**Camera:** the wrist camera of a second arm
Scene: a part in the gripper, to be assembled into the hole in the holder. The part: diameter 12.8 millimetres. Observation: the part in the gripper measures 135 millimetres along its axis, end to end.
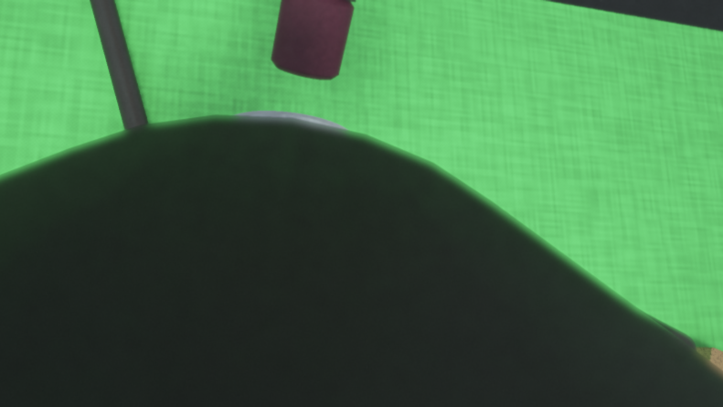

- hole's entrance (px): (291, 128)
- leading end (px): (304, 71)
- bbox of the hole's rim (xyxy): [246, 115, 335, 143]
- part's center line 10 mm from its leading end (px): (315, 14)
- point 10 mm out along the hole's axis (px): (297, 76)
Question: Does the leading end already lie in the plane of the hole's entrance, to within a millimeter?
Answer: no
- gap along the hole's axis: 11 mm
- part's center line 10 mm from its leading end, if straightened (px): (311, 14)
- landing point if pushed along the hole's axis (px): (296, 131)
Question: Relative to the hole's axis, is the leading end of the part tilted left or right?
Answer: left
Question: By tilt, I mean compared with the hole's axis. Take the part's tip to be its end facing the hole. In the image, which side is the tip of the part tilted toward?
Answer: Left
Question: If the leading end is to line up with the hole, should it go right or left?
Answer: left
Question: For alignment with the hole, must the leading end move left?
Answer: yes
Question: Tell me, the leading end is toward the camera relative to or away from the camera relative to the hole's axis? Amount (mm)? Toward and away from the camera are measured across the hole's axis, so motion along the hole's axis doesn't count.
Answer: toward, 1 mm
